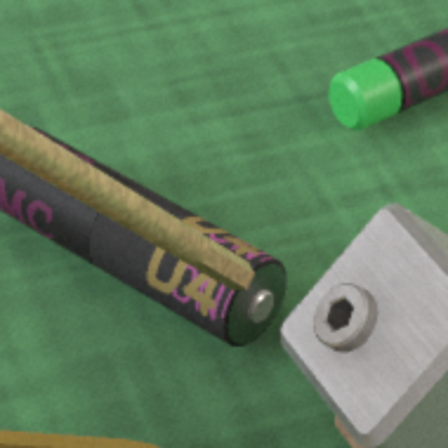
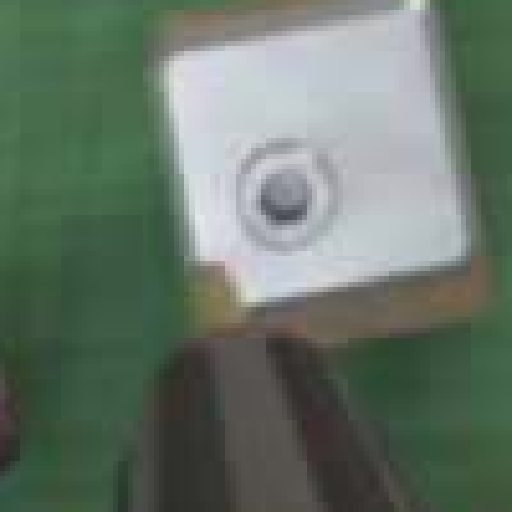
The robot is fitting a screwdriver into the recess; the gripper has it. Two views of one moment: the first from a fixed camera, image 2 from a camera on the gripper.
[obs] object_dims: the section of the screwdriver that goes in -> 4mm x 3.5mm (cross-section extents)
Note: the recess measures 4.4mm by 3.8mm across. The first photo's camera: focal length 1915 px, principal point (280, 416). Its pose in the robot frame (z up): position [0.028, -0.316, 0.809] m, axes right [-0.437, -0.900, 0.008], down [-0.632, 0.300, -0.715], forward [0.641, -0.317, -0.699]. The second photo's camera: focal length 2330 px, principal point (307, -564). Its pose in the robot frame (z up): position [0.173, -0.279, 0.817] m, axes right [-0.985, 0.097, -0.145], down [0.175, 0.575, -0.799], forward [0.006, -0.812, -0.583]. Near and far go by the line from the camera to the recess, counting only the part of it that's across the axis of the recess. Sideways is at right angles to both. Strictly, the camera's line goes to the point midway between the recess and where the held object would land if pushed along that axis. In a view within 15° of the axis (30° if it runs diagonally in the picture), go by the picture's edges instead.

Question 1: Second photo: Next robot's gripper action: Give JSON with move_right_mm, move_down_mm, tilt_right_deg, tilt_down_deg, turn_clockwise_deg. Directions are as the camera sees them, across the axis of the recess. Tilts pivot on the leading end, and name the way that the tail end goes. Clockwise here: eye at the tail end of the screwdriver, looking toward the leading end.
{"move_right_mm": 5.8, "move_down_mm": -5.0, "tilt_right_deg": -4, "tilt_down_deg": 5, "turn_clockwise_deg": -12}
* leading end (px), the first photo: (241, 277)
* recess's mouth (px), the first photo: (338, 313)
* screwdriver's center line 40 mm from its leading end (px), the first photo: (38, 154)
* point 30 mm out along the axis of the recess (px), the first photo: (182, 229)
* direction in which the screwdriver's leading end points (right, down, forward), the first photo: [0.53, 0.27, 0.80]
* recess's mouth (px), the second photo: (284, 198)
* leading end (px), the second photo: (209, 284)
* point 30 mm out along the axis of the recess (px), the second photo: (275, 263)
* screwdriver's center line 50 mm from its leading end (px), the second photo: (228, 373)
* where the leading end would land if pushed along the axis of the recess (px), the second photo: (216, 259)
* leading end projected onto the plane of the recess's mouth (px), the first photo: (294, 305)
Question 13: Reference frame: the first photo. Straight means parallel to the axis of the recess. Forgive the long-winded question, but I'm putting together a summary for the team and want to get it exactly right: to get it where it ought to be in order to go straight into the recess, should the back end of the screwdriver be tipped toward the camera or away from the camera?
Away
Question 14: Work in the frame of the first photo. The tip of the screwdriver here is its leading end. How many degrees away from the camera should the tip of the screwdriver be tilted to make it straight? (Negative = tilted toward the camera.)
-6°
